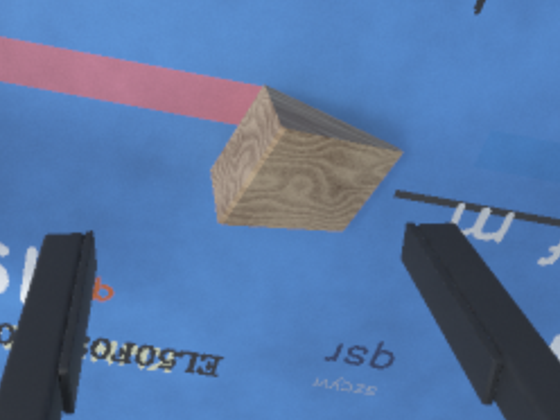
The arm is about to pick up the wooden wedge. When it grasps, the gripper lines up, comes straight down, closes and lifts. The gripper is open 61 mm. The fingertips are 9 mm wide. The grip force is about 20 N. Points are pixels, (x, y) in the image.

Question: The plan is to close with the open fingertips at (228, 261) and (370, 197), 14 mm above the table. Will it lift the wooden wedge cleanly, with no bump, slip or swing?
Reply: No.
